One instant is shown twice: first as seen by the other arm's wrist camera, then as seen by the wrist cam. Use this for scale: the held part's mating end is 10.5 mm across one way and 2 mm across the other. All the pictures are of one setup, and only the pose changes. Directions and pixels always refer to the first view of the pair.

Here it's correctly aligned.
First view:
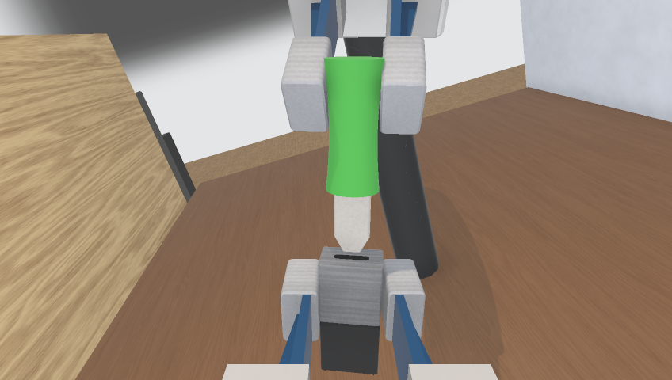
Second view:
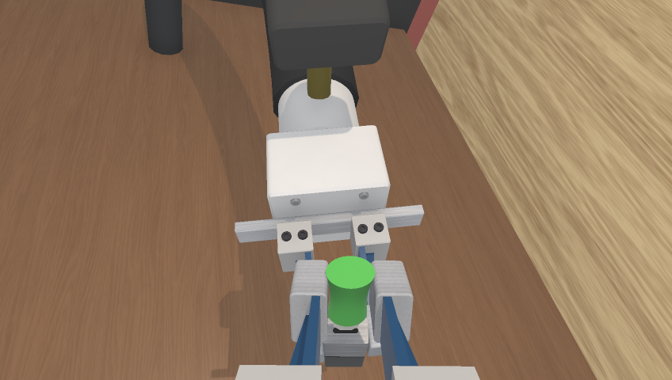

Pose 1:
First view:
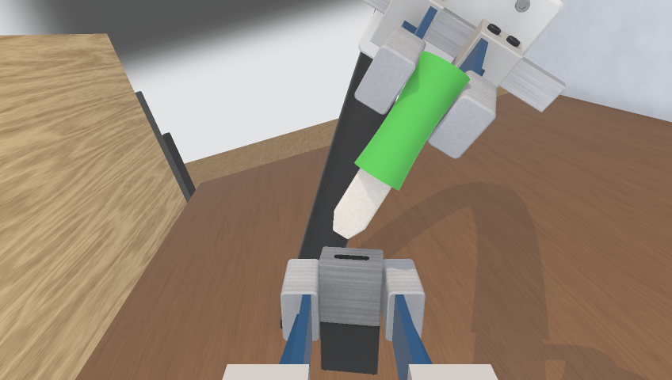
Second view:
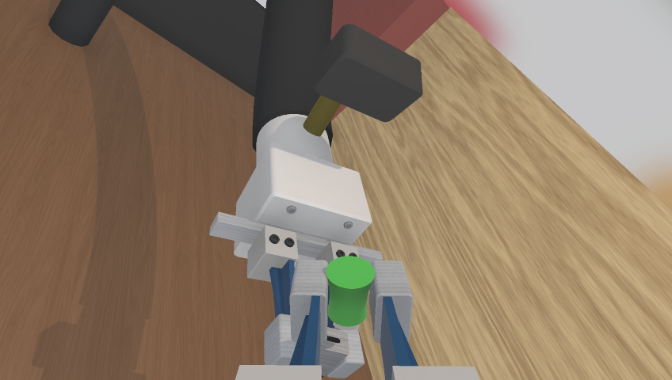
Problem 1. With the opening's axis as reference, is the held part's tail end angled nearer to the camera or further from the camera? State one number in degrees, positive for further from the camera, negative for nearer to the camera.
12
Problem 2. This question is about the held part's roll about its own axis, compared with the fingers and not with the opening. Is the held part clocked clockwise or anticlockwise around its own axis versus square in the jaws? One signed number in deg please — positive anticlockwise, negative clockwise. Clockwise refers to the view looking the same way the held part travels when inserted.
-3
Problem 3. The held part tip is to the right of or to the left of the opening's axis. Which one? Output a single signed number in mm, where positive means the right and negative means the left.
-3
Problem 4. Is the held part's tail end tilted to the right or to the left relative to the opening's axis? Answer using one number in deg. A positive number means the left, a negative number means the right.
-31
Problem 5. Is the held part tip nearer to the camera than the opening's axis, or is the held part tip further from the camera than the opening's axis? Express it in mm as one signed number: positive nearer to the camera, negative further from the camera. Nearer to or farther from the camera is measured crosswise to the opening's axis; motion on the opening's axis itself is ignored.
1
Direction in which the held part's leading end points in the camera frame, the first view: [-0.51, 0.84, 0.17]

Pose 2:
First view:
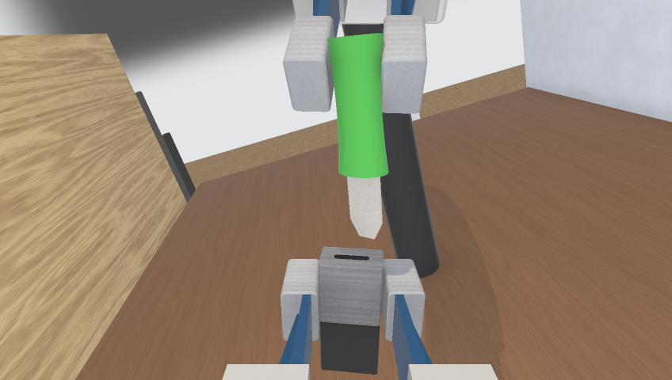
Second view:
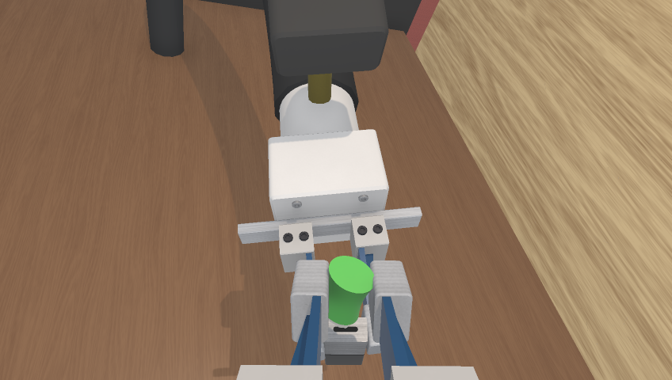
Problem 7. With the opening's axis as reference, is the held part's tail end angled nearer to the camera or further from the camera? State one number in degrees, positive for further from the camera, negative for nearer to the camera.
3
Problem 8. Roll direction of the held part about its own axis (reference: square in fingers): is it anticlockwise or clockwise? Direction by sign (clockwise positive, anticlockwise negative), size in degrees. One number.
29
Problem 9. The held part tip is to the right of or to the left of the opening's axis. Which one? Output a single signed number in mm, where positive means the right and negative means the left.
5
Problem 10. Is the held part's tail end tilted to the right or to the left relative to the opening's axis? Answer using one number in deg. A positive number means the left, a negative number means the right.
5
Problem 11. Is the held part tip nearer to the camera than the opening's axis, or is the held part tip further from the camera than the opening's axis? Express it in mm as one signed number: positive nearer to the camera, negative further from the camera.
0
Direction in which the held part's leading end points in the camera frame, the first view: [0.09, 0.94, 0.33]
